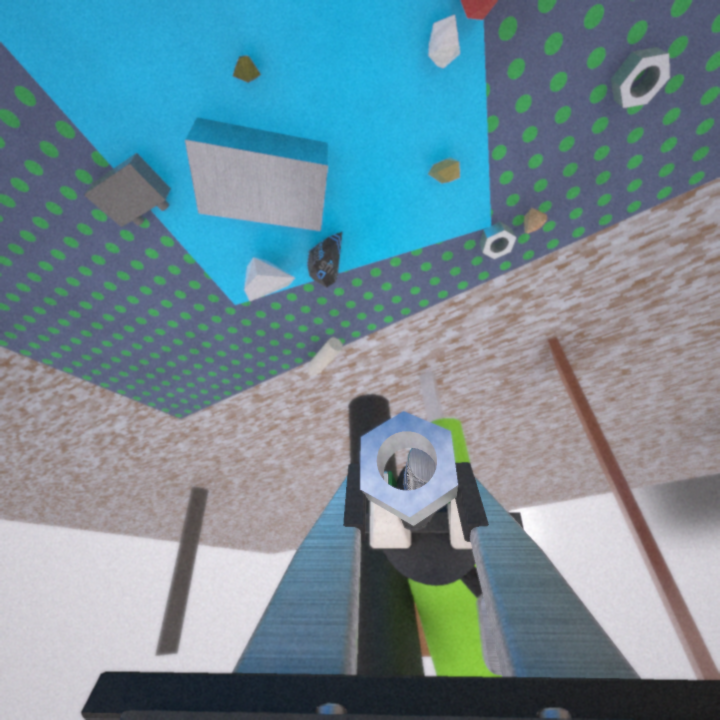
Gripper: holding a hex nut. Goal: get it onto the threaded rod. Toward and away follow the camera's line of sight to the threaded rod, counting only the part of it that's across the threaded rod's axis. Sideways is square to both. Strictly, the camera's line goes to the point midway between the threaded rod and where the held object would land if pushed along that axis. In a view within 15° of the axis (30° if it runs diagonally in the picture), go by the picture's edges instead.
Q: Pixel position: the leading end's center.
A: x=410, y=473
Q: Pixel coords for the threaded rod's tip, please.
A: x=430, y=460
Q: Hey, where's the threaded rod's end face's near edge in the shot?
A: x=424, y=480
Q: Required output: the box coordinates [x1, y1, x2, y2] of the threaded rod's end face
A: [409, 440, 451, 481]
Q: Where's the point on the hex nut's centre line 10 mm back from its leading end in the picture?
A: x=407, y=463
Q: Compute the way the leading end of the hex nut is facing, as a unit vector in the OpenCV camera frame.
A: [0.19, 0.53, 0.83]
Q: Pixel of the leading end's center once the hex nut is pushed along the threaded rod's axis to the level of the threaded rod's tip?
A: x=408, y=483
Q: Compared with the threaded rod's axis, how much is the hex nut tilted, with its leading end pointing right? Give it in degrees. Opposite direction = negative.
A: +8
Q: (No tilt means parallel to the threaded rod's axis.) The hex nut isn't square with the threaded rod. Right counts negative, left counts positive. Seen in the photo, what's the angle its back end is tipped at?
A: 8°
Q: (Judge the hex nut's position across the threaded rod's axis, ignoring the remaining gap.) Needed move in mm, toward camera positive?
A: -10.0 mm
